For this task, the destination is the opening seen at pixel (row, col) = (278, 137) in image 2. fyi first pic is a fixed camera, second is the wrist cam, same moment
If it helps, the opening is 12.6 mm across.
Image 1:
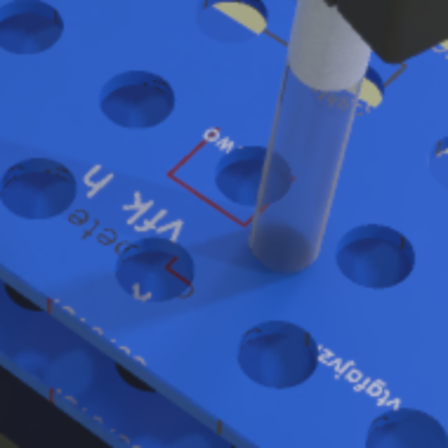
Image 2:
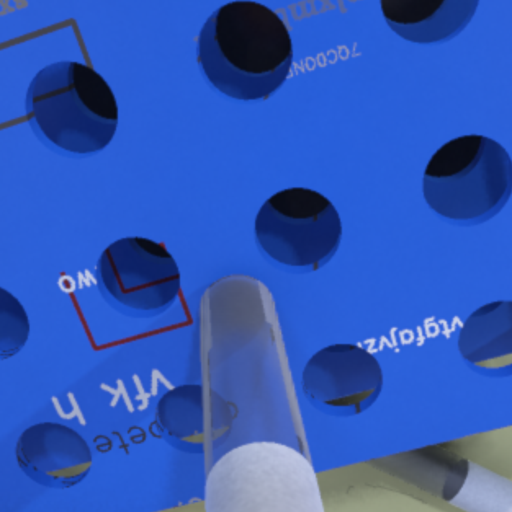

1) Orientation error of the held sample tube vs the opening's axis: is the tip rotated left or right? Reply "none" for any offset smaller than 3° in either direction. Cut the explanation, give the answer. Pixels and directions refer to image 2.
left

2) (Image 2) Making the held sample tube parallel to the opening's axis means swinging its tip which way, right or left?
right

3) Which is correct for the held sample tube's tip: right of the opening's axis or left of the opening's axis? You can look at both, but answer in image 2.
right

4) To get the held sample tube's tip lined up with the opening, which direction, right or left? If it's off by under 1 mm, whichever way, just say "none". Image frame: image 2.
left

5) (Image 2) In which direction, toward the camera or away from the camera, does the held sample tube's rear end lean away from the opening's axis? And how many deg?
2° toward
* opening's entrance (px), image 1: (253, 175)
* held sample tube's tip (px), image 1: (284, 244)
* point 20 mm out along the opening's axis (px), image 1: (258, 96)
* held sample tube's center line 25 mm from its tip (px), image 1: (303, 158)
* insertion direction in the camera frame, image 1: [0.00, 0.62, 0.78]
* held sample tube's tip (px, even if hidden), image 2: (237, 309)
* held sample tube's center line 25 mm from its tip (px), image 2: (246, 380)
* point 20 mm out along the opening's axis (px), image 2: (113, 330)
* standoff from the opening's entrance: 1.1 mm
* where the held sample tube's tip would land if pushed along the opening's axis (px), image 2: (237, 306)
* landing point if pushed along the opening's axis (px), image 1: (283, 248)
